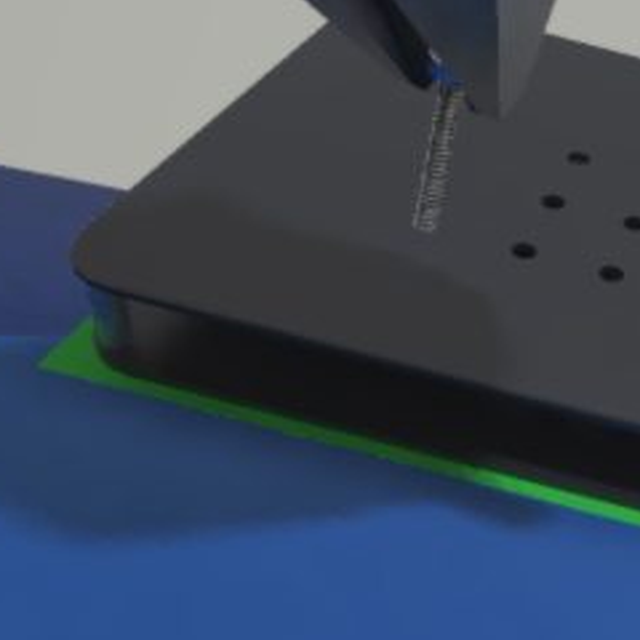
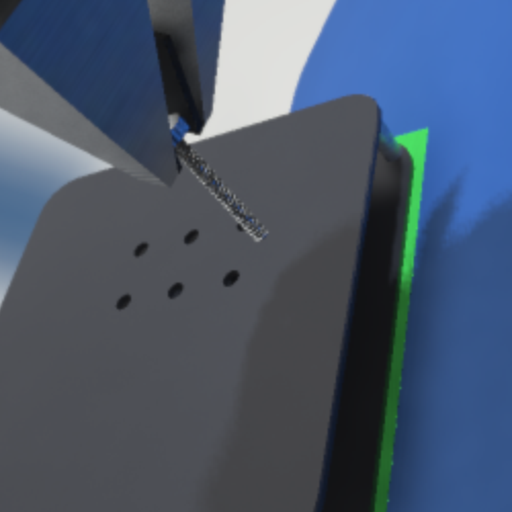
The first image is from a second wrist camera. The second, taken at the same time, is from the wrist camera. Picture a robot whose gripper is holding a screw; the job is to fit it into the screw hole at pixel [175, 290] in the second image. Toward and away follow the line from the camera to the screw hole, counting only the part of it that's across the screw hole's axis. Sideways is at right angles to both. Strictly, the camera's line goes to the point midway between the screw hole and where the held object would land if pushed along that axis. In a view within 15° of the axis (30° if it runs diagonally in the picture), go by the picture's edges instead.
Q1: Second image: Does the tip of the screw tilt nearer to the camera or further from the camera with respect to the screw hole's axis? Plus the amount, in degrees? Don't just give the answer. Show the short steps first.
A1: Tip at [261, 236]
20 mm back along its center line: [191, 159]
If it were straight, that would be at [195, 167]
The difference has a component of 9.9 px further from the camera
At about 3.17 px/mm, that's 9.9 / 3.17 = 3.1 mm
Its back end leans asin(3.1 / 20) = 9° that way, so its tip points nearer to the camera
Answer: nearer, 9 degrees
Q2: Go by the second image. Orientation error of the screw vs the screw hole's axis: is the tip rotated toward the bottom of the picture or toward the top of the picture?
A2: down
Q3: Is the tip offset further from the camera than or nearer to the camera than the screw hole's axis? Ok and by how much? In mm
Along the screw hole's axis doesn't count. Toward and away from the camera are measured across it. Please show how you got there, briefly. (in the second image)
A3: The second image: tip at [261, 236], screw hole at [175, 290]
The first image: tip at [424, 226], screw hole at [553, 201]
Let g be the gap along the axis, d the offset away from the second image's camera, and s the offset downward in the second image
s ≈ -20.1 mm
In the second image it looks -4.9 mm out along the axis: 0.81 g + 0.58 d + 0.04 s = -4.9
In the first image it looks -17.7 mm across the axis (right is positive): 0.85 d - 0.53 s = -17.7
Solving: g = 18.8 mm, d = -33.4 mm
Answer: nearer, 33.4 mm
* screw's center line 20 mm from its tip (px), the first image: [447, 105]
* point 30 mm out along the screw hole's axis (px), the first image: [565, 54]
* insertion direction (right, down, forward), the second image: [0.42, 0.52, 0.74]
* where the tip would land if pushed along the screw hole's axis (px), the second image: [313, 289]
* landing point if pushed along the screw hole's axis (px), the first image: [424, 322]
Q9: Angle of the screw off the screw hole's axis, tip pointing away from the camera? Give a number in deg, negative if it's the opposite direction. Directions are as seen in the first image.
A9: -3
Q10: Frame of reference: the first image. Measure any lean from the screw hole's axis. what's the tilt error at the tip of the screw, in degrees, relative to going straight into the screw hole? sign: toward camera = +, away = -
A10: +3°
